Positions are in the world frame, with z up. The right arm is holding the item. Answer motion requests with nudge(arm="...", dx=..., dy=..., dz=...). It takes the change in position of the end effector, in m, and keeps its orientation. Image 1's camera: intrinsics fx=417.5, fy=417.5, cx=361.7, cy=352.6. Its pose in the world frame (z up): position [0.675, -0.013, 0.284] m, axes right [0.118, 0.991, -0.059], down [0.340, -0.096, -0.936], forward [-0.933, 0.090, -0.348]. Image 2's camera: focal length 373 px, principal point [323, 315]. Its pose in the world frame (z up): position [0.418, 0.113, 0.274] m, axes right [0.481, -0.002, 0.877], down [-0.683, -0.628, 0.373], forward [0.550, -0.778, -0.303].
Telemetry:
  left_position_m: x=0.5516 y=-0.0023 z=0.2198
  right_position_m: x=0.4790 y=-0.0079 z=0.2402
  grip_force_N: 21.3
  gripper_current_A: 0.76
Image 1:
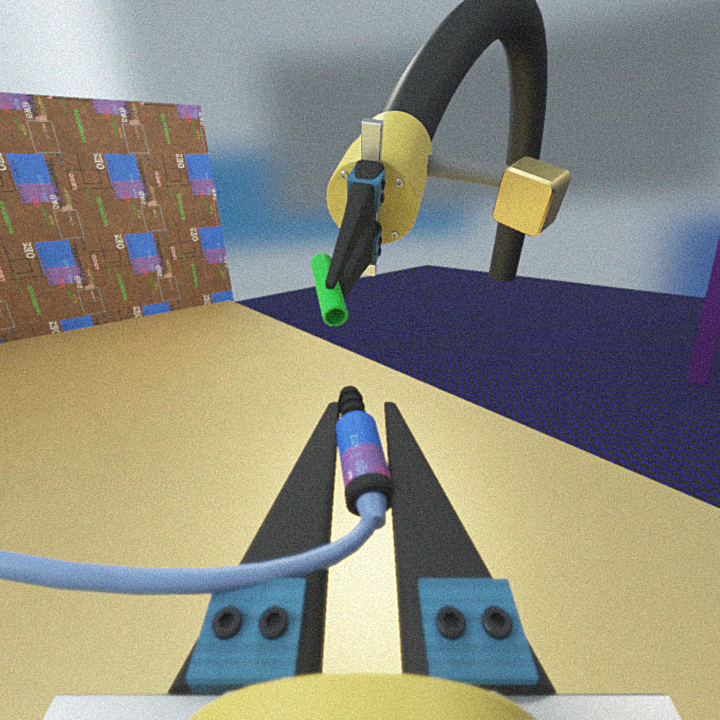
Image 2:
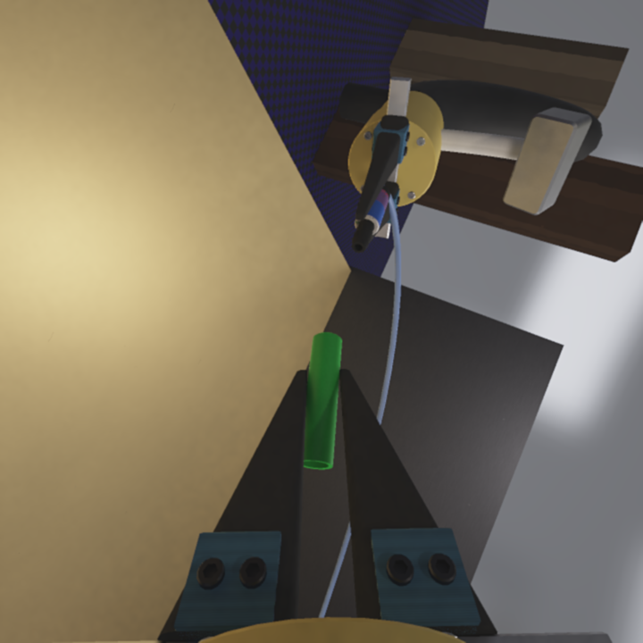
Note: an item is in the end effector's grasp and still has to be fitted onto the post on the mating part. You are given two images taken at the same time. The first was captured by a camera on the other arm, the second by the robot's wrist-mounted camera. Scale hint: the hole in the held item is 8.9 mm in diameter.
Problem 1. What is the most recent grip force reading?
21.3 N

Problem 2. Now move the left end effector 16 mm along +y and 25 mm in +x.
nudge(arm="left", dx=0.0250, dy=0.0160, dz=0.0000)
